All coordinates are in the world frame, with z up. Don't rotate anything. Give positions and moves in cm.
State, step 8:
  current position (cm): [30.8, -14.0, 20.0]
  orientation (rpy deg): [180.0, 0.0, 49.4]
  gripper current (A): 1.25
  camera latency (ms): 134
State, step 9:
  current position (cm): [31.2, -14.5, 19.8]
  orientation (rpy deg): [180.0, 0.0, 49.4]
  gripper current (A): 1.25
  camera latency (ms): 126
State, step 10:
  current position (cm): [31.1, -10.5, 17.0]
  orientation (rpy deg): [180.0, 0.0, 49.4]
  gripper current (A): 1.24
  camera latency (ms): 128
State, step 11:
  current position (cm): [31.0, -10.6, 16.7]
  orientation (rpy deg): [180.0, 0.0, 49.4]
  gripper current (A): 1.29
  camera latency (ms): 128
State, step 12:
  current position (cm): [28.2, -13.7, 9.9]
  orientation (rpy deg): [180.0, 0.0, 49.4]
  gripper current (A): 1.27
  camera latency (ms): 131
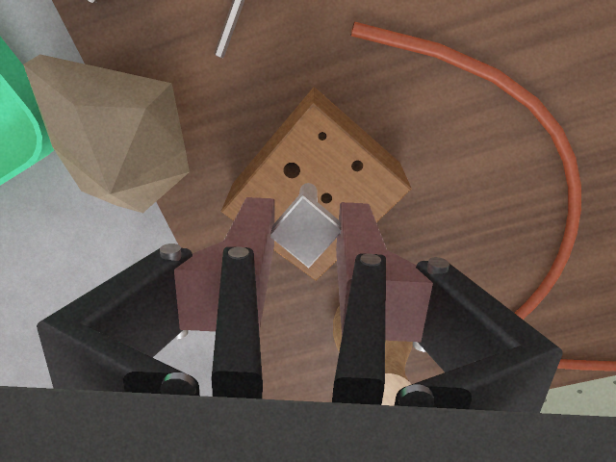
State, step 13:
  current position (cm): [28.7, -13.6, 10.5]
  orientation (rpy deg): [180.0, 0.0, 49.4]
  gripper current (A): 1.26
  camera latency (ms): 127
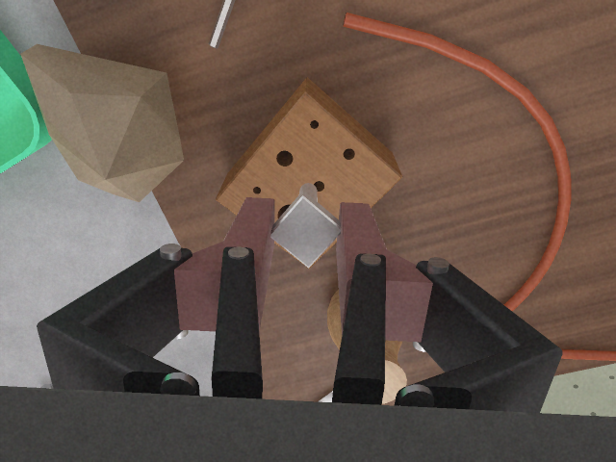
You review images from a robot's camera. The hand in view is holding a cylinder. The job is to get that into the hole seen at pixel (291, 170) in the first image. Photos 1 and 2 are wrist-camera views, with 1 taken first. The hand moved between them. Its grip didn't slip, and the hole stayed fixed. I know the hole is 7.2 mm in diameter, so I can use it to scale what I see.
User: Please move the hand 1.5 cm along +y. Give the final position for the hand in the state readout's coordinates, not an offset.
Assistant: [28.7, -12.1, 10.5]
